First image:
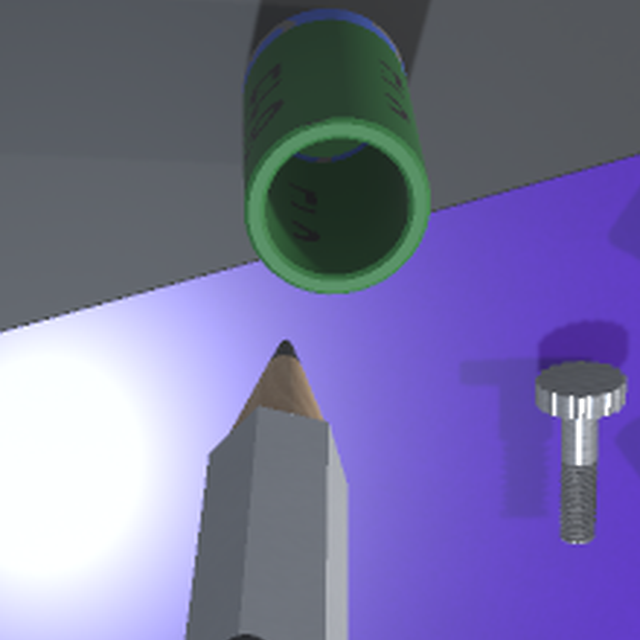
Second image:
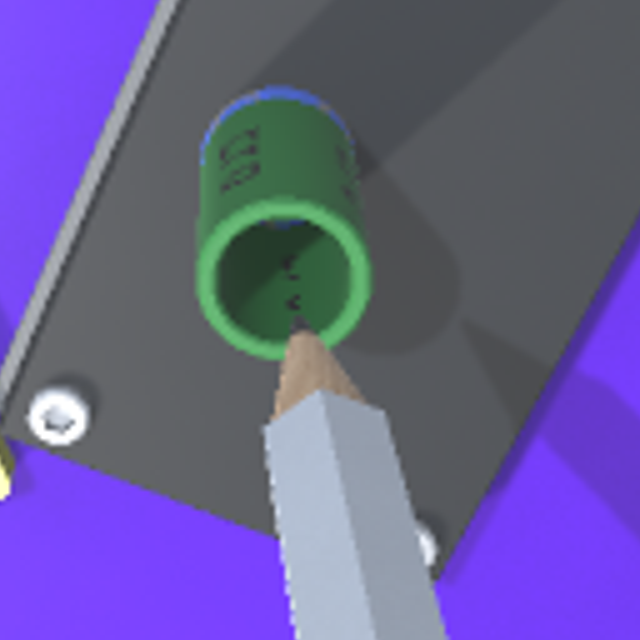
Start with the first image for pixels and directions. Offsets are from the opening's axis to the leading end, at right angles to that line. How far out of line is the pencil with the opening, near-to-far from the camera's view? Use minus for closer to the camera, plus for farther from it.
+2.6 mm

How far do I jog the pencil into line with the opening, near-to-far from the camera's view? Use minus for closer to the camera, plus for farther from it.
-2.6 mm

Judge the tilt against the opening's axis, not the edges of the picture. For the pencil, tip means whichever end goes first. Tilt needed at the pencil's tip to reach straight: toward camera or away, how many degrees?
Toward, 3°

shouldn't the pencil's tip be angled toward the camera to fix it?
yes

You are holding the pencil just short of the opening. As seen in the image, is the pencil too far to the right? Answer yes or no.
No

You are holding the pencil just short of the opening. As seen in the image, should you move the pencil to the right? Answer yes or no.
Yes

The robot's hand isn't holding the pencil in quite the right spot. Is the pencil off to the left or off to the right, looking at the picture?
It's off to the left.

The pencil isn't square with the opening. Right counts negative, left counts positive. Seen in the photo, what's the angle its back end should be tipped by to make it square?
-2°

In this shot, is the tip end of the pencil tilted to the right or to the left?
It's tilted to the right.
